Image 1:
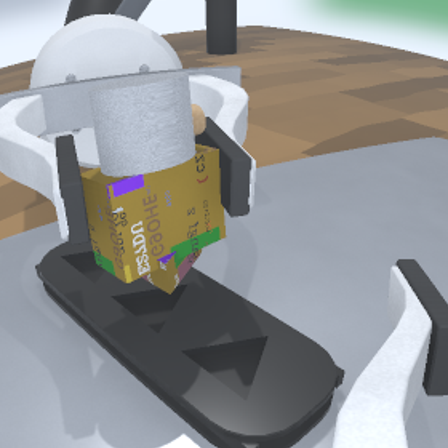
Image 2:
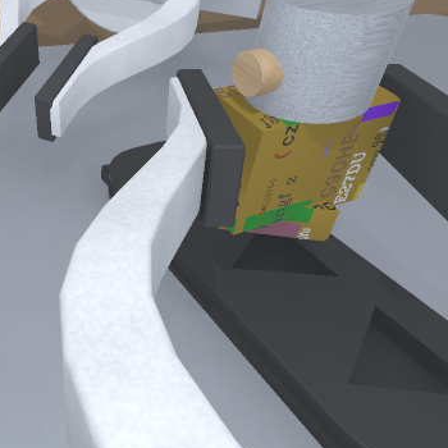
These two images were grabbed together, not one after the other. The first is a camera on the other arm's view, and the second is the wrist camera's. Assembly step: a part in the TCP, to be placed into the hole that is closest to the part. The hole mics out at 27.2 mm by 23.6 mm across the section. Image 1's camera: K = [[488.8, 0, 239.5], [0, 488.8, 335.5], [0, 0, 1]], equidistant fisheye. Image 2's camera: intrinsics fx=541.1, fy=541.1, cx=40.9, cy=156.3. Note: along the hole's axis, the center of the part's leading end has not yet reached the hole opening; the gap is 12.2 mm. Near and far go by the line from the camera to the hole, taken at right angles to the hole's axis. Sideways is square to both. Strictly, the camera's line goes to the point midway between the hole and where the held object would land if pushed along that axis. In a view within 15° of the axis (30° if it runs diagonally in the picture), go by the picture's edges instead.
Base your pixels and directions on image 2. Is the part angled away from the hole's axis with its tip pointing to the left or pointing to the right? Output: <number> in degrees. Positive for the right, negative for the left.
-4

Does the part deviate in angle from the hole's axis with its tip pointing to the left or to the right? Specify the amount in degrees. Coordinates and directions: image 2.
Left, 4°

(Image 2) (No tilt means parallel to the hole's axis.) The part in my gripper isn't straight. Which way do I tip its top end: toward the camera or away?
Away from the camera.

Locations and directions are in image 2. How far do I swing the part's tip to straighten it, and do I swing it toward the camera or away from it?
4°, toward the camera
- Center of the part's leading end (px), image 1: (165, 271)
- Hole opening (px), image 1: (152, 303)
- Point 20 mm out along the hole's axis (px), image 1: (145, 252)
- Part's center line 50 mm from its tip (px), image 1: (143, 116)
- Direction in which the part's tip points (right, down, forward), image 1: [0.06, 0.79, 0.61]
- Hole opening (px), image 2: (278, 252)
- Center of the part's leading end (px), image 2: (265, 215)
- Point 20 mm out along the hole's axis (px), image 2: (293, 193)
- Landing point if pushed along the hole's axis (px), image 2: (257, 250)
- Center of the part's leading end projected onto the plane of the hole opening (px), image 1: (168, 301)

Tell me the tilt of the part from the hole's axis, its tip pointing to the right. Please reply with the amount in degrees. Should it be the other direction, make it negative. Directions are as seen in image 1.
3

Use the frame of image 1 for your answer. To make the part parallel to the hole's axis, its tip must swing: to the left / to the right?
Left
